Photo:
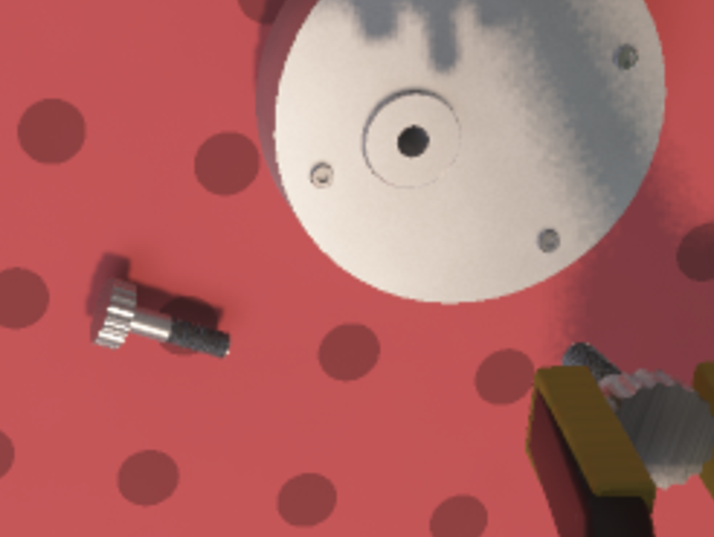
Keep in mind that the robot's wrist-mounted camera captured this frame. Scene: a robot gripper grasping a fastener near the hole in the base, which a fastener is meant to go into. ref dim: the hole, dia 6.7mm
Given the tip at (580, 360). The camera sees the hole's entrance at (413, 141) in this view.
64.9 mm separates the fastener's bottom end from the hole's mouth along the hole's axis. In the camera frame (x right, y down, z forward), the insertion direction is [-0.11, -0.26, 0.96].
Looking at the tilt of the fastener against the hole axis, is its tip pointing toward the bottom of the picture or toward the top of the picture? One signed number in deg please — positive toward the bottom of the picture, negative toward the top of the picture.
7
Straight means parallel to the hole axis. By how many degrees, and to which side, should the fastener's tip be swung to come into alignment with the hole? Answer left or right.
6 degrees, left
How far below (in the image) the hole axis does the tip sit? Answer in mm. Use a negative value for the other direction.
15
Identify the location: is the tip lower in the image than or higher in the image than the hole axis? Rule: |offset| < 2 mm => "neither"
lower
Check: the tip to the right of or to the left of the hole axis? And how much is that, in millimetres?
right, 5 mm
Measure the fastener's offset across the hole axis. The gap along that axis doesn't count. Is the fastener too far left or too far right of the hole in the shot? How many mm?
Right, 5 mm
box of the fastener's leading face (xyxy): [561, 342, 599, 378]
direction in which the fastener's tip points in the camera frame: [0.00, -0.13, 0.99]
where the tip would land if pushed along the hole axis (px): (432, 213)
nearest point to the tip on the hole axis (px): (557, 267)
